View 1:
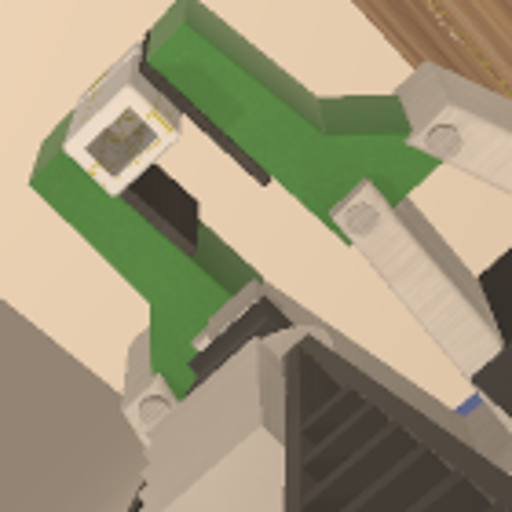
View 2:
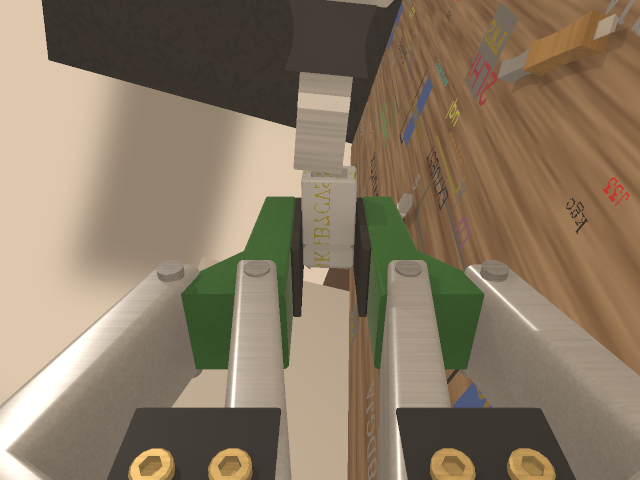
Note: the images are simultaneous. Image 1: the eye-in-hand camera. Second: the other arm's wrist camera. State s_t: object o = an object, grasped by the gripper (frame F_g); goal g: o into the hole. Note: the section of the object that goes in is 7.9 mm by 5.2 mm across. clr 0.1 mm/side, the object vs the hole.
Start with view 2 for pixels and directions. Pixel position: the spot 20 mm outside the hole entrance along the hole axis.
[330, 80]
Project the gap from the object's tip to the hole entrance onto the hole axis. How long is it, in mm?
10.8 mm
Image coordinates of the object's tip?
[318, 167]
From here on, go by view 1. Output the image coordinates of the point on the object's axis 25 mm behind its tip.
[249, 381]
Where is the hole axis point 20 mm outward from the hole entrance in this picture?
[109, 197]
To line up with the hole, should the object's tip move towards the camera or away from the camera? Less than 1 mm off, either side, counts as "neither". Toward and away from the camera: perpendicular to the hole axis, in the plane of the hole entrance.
towards
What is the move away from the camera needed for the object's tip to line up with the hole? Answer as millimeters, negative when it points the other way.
-17.3
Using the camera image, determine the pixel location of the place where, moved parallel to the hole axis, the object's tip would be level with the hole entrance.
[244, 278]
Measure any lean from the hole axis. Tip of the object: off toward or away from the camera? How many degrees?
Away, 7°
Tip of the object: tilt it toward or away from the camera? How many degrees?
Toward, 7°
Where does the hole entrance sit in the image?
[121, 142]
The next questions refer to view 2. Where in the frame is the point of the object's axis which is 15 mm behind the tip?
[326, 73]
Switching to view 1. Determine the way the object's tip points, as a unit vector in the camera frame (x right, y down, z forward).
[-0.02, -0.32, 0.95]
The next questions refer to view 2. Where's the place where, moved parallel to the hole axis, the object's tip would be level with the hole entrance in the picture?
[318, 223]
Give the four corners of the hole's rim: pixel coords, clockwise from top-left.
[312, 167], [347, 168], [347, 177], [310, 176]
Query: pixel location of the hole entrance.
[329, 172]
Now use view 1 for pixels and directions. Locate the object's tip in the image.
[245, 311]
